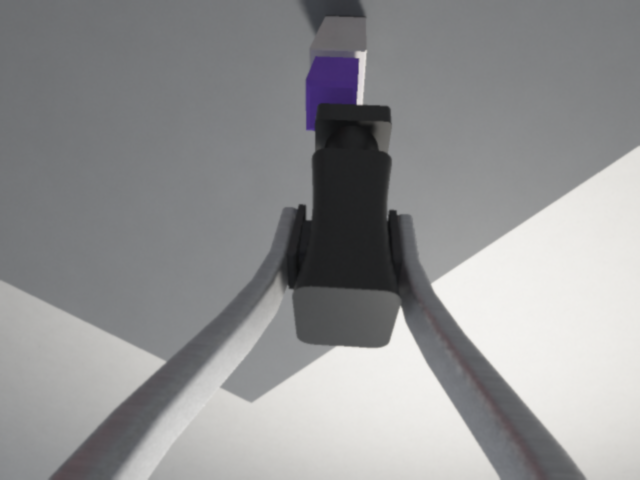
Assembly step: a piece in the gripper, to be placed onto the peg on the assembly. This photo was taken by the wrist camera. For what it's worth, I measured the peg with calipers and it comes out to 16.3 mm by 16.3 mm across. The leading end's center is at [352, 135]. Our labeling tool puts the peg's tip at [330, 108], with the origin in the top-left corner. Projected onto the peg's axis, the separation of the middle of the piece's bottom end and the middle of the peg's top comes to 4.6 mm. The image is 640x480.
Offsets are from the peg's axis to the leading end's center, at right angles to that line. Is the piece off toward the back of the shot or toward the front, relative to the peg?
Toward the back
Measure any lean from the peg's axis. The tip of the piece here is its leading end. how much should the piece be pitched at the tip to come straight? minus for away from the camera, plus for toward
-13°
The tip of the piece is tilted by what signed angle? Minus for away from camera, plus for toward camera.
+13°
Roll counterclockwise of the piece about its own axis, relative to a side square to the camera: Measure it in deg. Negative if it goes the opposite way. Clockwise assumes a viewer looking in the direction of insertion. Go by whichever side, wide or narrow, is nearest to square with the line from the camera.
-1
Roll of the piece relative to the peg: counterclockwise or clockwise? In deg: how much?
0°
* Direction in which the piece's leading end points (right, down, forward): [0.07, -0.76, 0.65]
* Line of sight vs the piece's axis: 35°
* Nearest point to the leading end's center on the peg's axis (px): [329, 114]
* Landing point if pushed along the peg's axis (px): [352, 129]
